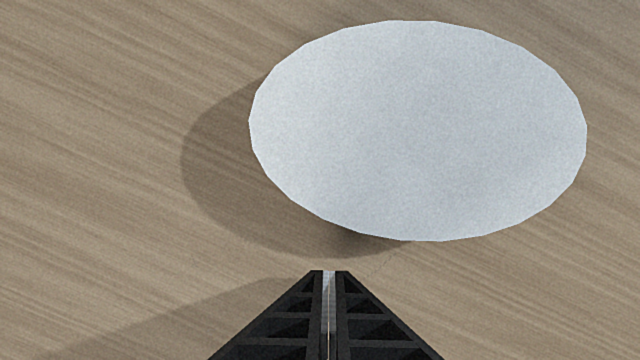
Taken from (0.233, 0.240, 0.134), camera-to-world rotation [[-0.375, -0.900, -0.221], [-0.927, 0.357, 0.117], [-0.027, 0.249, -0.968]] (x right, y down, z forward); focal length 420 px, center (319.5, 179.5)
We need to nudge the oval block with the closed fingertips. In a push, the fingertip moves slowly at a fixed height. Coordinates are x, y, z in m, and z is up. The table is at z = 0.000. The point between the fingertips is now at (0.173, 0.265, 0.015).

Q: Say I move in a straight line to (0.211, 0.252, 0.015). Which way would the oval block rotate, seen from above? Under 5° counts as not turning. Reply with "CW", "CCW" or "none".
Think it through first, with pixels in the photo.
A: The push goes from (329, 285) to (323, 162).
In the photo, it goes mostly up.
The center of mass is at (408, 131).
The push's line passes left of the center of mass.
Pushing up, left of the center of mass, turns it clockwise.
Answer: CW
